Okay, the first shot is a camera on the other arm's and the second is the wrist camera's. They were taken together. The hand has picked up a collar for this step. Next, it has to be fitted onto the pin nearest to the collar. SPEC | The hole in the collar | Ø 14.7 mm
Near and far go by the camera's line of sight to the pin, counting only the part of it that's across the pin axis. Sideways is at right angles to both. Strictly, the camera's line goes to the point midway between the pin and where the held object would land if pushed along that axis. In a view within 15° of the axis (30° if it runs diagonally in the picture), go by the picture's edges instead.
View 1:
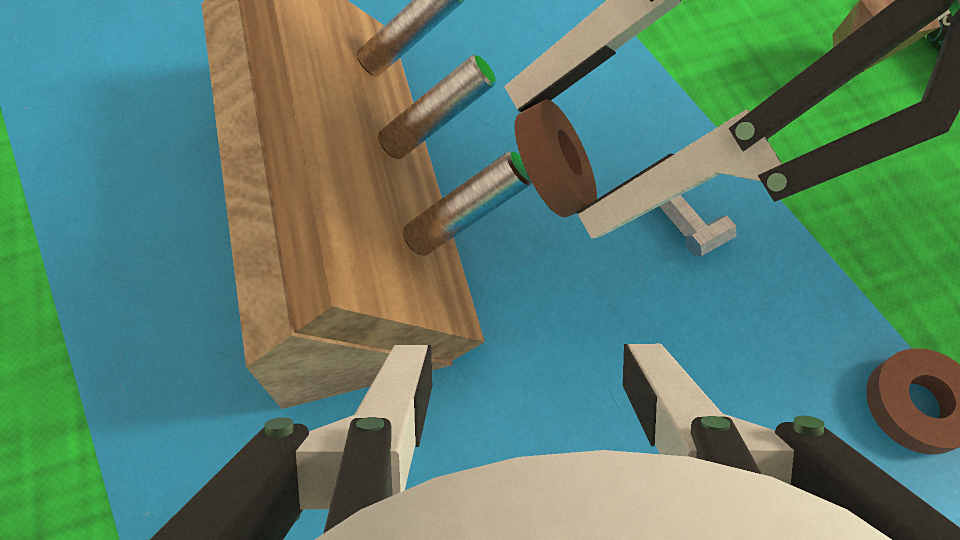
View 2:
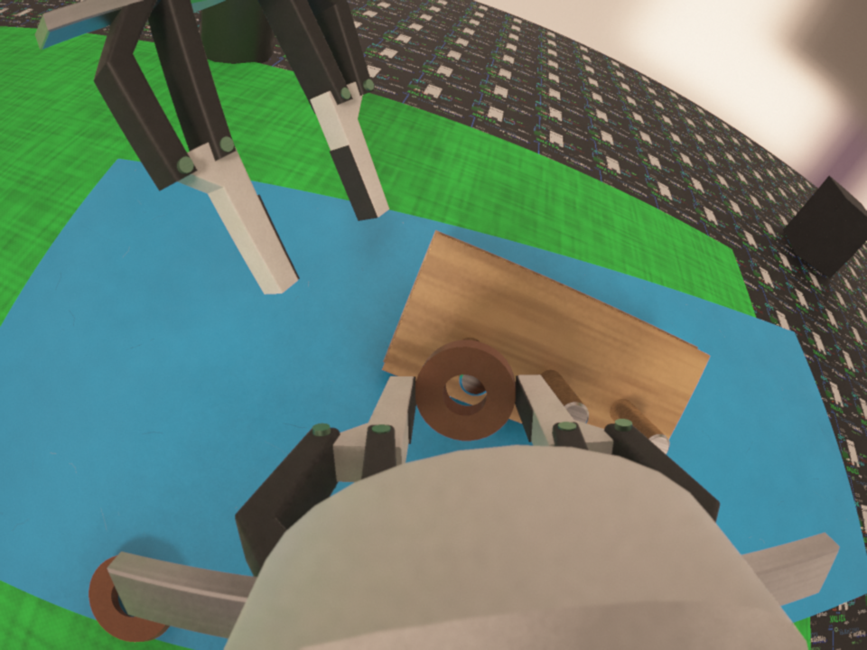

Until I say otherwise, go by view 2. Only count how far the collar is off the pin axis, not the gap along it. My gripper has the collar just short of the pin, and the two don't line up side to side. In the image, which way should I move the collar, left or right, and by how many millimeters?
Right, 3.6 mm
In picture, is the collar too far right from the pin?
No
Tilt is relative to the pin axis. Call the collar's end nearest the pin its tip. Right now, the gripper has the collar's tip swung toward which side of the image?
Right
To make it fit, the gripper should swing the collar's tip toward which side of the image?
Left
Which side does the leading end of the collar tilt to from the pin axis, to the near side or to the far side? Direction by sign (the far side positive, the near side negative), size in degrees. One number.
-0.5
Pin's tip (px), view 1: (521, 166)
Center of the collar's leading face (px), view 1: (543, 165)
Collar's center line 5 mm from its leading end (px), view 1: (558, 158)
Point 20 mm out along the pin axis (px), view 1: (575, 128)
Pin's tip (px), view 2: (476, 380)
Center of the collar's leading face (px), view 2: (467, 386)
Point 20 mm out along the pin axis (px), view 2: (480, 399)
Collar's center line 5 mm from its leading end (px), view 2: (465, 391)
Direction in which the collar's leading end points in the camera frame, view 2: [0.16, -0.23, 0.96]
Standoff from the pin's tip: 6.2 mm
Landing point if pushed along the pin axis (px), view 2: (466, 381)
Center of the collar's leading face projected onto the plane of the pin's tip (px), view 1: (527, 176)
